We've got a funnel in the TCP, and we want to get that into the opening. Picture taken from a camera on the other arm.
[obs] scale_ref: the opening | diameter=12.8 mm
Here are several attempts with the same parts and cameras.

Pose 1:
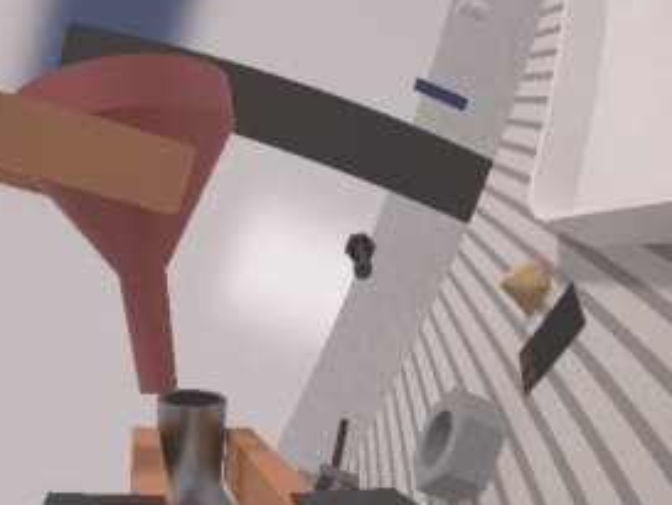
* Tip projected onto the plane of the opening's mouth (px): [158, 402]
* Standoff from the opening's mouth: 2.8 mm

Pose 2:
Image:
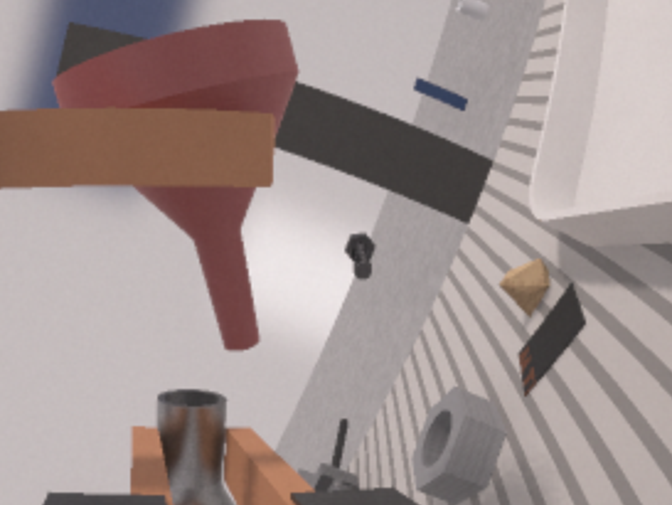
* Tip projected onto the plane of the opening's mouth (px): [239, 397]
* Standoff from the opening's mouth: 12.4 mm

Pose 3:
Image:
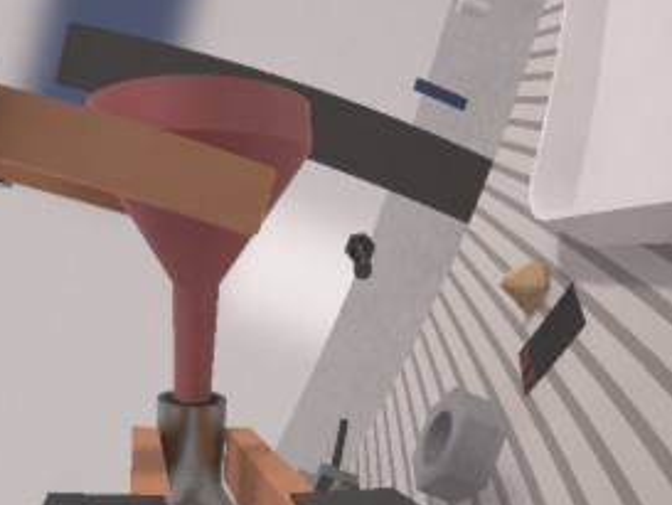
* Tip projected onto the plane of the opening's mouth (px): [192, 398]
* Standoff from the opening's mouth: 0.1 mm

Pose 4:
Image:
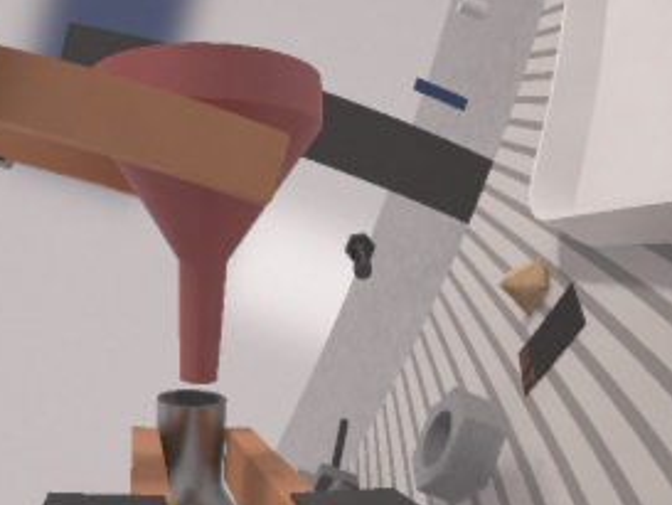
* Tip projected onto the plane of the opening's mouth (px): [197, 402]
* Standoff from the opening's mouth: 5.2 mm

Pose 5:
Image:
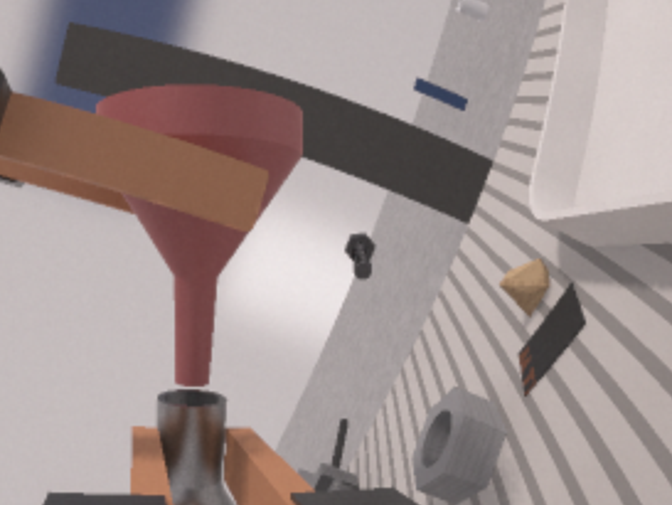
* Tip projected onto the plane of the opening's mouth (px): [191, 387]
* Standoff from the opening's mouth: 1.1 mm

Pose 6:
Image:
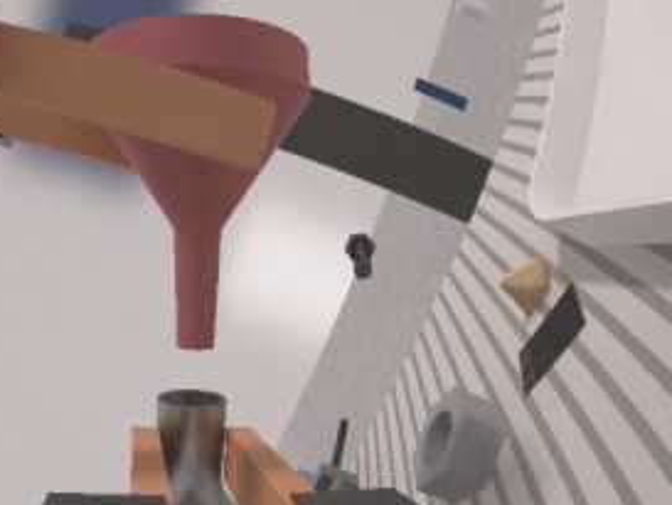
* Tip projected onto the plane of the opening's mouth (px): [193, 399]
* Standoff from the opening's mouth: 11.8 mm

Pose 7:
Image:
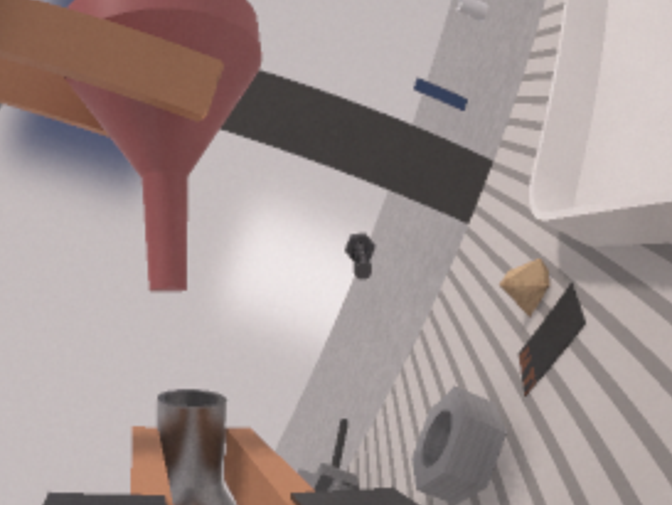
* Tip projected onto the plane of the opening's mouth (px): [165, 398]
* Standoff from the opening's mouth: 24.0 mm

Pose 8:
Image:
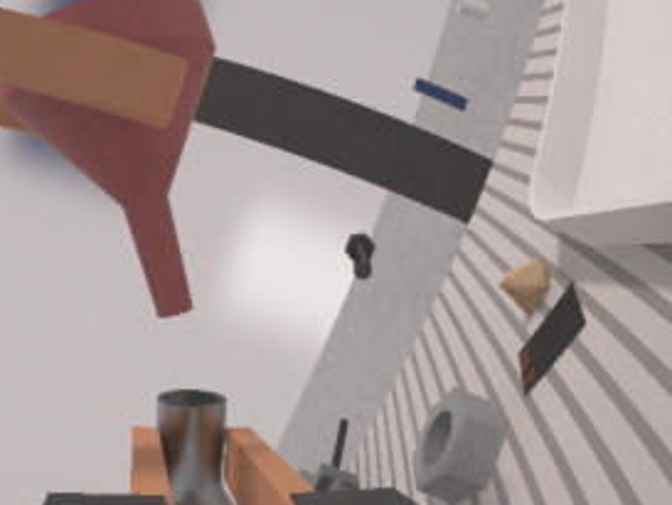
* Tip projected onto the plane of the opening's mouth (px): [173, 394]
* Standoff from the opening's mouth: 18.7 mm
